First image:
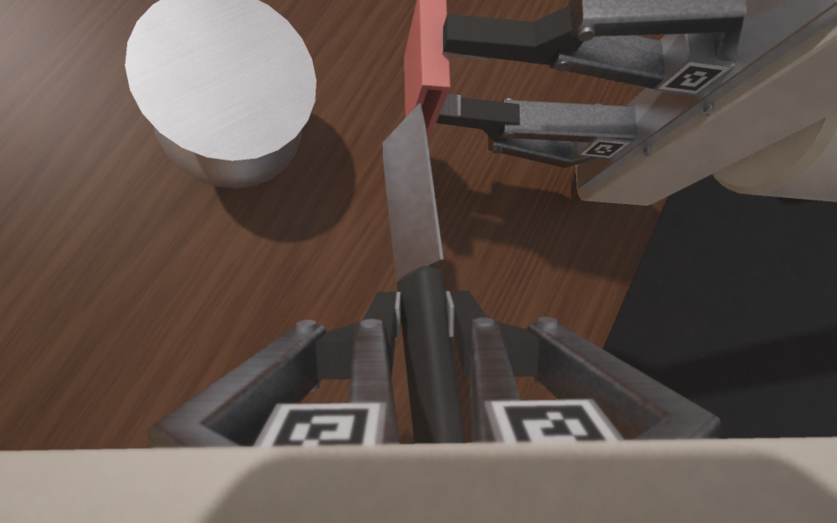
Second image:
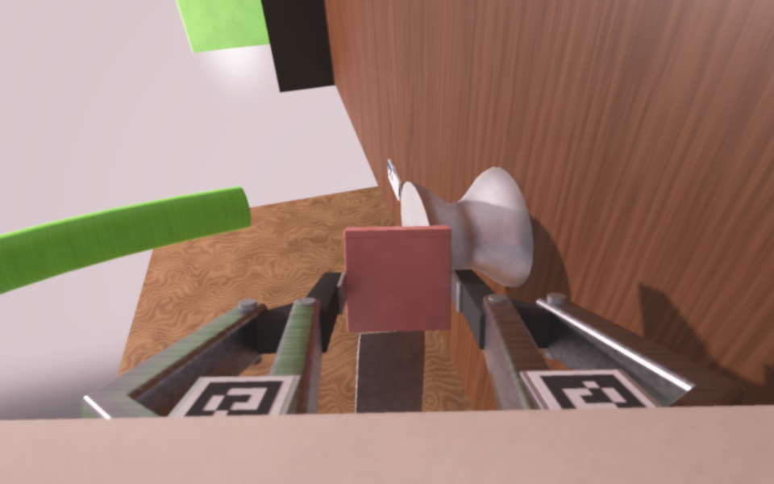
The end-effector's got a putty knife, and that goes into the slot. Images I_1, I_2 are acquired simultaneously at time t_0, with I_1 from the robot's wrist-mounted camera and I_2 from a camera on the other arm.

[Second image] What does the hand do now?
Tilt the putty knife's back end 4° right and 5° away from the camera, pivoting on its tip. Twist it 21° counterclockwise, as seen from its back end. Move the putty knife 2.1 mm right and 9.7 mm towards the camera. Then guide it straight in.

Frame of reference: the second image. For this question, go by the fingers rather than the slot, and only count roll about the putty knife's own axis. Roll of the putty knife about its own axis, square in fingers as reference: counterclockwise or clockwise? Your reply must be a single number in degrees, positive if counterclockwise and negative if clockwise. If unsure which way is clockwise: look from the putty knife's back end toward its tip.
-31
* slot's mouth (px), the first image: (426, 114)
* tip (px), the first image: (400, 124)
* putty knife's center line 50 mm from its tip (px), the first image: (416, 261)
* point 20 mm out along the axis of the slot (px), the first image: (427, 166)
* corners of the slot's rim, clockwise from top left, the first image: (427, 89), (442, 90), (424, 135), (412, 134)
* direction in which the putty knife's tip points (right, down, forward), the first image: [-0.12, -0.96, 0.26]
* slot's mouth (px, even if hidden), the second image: (398, 326)
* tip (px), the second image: (393, 331)
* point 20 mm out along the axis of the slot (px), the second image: (399, 378)
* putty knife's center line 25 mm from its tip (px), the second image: (390, 394)
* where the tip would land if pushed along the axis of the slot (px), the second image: (392, 317)
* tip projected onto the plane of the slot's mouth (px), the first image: (400, 109)

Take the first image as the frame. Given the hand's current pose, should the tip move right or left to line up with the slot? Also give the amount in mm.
right, 9.2 mm

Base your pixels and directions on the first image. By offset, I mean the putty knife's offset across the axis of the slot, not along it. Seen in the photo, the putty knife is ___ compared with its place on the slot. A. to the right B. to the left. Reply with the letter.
B
